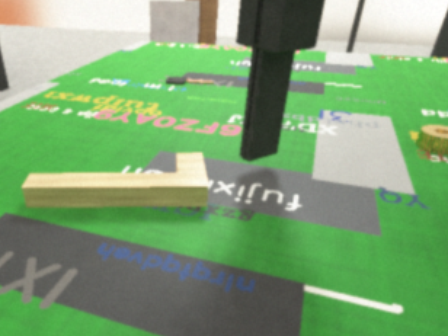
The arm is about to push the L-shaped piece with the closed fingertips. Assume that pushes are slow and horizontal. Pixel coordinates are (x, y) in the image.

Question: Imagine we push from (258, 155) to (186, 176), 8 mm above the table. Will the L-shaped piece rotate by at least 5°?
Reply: No.
